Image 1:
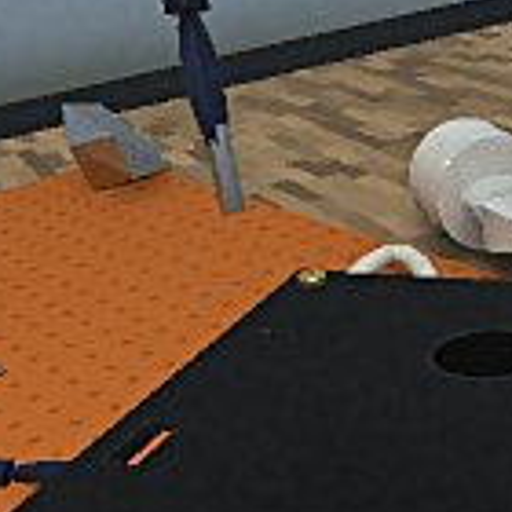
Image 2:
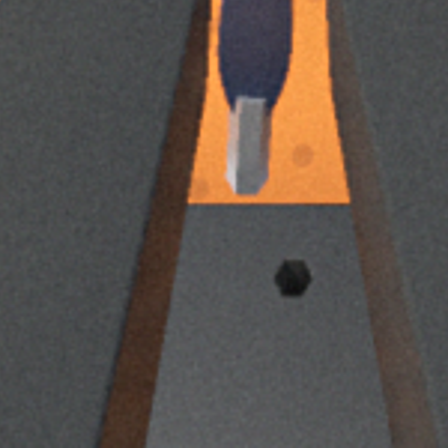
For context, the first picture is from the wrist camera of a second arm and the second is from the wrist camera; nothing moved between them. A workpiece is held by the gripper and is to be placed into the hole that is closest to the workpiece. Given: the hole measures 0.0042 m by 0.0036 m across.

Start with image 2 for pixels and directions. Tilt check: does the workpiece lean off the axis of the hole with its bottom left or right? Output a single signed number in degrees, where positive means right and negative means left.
-16
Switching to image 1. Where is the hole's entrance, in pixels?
[264, 334]
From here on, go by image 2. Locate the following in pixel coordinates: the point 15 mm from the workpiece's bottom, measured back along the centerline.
[253, 77]
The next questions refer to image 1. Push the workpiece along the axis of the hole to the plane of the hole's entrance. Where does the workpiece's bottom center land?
[251, 333]
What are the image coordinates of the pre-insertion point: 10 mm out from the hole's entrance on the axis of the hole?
[255, 275]
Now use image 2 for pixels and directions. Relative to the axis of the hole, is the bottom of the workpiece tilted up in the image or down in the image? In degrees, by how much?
13 degrees down
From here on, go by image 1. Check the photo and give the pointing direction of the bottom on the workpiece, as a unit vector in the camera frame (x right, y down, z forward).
[0.22, 0.98, -0.02]
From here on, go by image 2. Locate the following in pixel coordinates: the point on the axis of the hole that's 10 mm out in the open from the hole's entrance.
[269, 243]
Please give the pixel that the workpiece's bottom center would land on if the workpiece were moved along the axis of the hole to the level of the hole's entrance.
[295, 253]
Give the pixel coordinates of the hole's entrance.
[293, 277]
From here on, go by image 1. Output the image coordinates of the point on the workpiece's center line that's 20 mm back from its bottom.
[205, 88]
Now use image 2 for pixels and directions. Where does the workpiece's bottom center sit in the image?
[246, 179]
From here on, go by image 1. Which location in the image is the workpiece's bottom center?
[234, 214]
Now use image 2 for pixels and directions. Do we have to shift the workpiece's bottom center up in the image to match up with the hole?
no
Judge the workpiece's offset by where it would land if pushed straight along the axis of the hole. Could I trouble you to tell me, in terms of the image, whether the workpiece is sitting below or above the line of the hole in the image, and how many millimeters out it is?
Above, 2.3 mm
